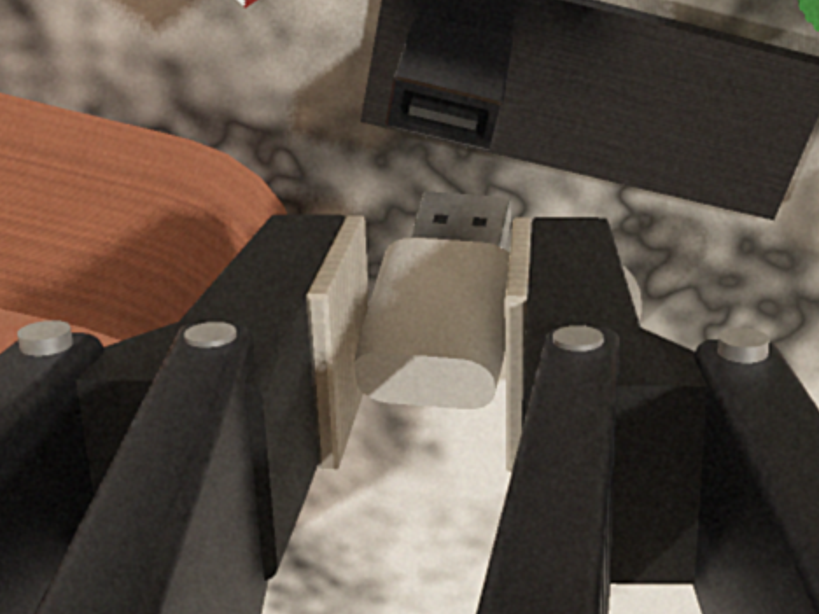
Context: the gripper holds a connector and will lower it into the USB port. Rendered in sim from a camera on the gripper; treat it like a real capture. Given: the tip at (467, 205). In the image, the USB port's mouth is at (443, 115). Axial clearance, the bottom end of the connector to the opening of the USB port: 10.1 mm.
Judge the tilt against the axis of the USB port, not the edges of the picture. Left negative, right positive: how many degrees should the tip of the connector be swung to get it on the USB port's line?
-2°

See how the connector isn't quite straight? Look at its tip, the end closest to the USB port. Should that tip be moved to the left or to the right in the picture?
Left

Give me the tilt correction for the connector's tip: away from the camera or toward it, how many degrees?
Away from the camera, 10°

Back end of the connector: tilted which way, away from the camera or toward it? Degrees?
Away from the camera, 10°

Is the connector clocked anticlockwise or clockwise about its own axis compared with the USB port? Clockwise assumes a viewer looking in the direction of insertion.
Anticlockwise

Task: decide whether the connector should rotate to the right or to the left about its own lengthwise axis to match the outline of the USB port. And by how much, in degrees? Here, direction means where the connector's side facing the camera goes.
Right, 14 degrees

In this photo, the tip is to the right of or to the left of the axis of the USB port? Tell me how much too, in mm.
Right, 5.9 mm

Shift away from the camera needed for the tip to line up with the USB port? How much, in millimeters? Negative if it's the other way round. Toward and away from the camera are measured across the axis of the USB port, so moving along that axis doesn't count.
-7.4

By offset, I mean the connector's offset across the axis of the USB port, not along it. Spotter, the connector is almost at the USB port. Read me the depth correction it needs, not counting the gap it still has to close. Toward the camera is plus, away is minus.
+7.4 mm

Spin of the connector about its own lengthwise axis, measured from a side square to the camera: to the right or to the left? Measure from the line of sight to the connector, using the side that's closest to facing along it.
Left
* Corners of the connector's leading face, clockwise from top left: (423, 189), (510, 196), (511, 220), (426, 214)
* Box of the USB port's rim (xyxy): [397, 89, 490, 140]
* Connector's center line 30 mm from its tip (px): (427, 366)
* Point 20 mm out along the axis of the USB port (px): (425, 188)
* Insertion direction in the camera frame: [0.04, -0.60, 0.80]
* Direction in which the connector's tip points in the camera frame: [0.12, -0.72, 0.69]
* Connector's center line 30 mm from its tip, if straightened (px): (443, 338)
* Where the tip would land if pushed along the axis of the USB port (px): (474, 168)
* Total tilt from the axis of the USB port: 10 degrees
